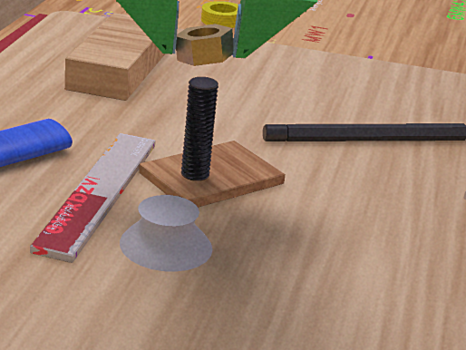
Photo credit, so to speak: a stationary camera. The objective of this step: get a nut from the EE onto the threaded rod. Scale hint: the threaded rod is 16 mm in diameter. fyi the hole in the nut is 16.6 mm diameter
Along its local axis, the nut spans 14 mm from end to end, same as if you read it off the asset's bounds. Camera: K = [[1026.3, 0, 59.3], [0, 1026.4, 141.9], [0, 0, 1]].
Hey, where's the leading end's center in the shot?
(205, 57)

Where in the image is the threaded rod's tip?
(203, 81)

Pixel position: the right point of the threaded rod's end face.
(217, 83)

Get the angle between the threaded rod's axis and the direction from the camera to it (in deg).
67

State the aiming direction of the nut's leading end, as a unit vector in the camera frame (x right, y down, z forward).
[0.14, 0.93, 0.34]

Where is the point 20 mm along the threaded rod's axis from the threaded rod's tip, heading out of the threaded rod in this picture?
(206, 46)

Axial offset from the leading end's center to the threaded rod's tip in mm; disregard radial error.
15.1 mm

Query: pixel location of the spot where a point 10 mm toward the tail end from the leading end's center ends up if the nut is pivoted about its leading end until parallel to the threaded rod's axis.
(207, 39)

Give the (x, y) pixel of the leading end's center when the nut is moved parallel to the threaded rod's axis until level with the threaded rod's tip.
(203, 84)

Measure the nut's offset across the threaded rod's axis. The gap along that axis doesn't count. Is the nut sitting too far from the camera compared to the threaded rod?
No

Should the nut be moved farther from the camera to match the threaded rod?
Yes

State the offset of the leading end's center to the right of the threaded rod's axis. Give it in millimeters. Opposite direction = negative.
0.0

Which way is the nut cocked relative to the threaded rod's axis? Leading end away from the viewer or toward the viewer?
Toward

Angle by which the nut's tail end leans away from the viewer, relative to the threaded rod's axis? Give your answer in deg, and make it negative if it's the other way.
+5

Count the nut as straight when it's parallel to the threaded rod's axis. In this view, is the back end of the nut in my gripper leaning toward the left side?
Yes

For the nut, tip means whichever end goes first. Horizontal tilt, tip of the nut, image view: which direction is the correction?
Left

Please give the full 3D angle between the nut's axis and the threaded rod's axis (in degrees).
11
